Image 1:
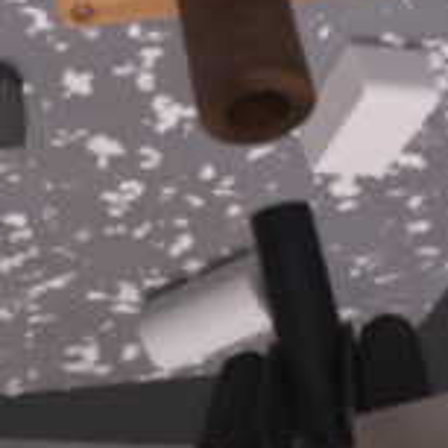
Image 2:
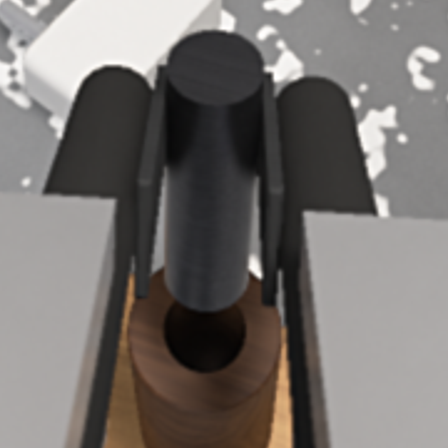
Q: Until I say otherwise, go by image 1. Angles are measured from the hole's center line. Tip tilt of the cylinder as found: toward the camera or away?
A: As found, the tip is tilted 12° toward the camera.
